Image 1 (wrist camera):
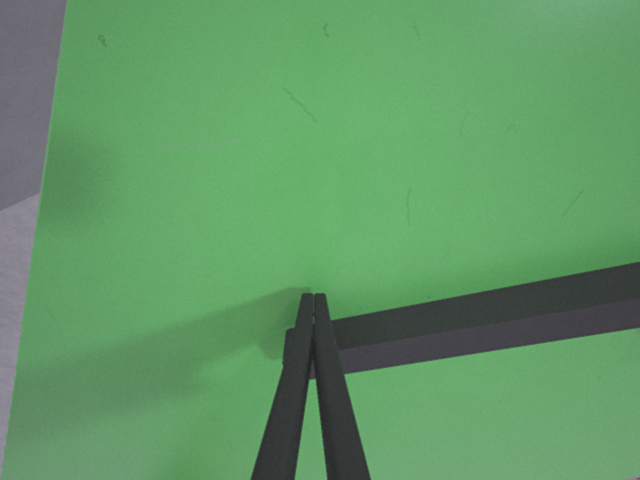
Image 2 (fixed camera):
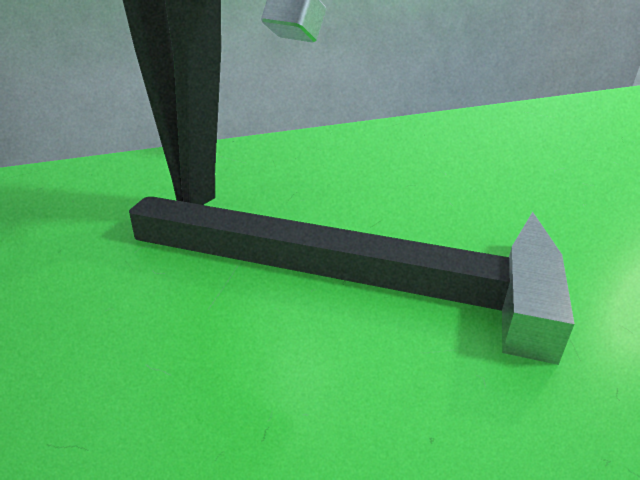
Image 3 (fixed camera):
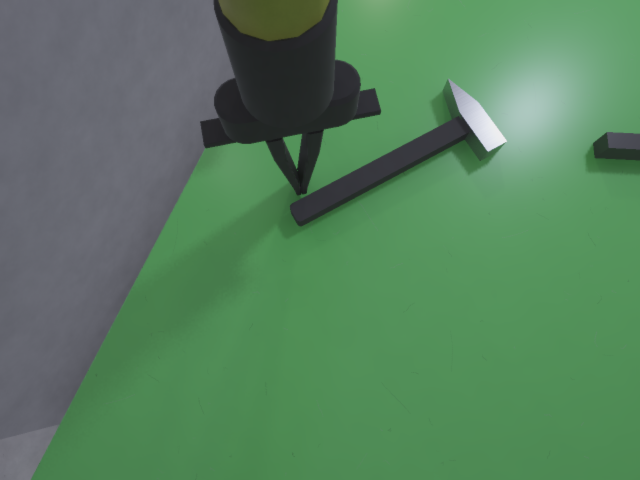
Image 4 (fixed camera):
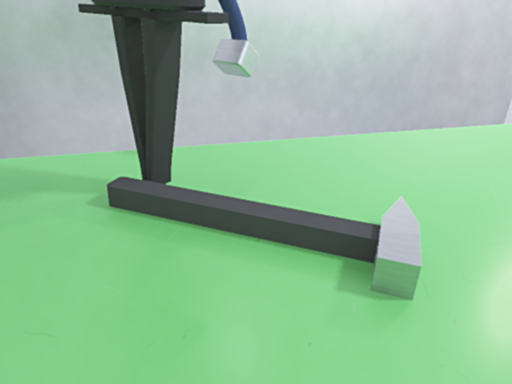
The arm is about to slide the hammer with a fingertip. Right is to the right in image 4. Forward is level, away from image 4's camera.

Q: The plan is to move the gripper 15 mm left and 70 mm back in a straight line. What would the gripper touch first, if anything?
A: The hammer
